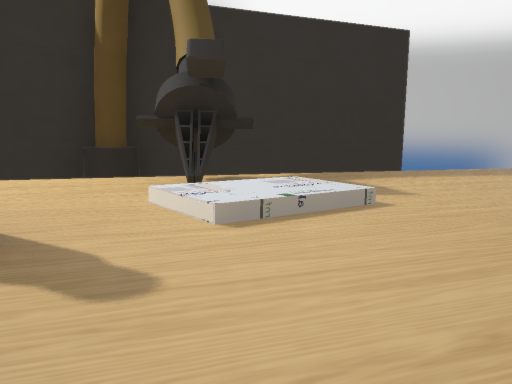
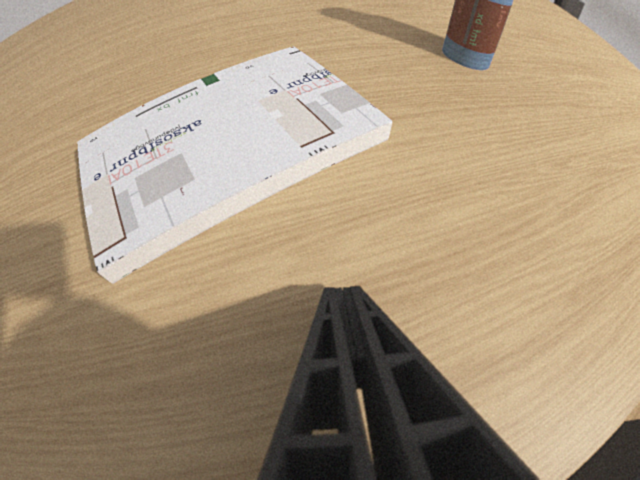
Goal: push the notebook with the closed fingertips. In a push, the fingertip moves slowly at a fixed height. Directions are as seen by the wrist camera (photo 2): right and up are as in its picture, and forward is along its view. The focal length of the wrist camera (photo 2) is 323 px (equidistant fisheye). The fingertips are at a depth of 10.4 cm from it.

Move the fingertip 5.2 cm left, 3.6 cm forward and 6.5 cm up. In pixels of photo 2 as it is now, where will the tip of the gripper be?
(222, 142)

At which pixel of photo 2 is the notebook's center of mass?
(215, 132)

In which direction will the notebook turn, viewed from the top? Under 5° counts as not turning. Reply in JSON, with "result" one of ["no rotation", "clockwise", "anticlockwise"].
{"result": "no rotation"}

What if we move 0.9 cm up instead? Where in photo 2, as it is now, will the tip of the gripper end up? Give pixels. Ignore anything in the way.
(341, 274)

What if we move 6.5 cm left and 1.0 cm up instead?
(156, 267)

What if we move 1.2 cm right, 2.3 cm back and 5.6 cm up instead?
(390, 104)
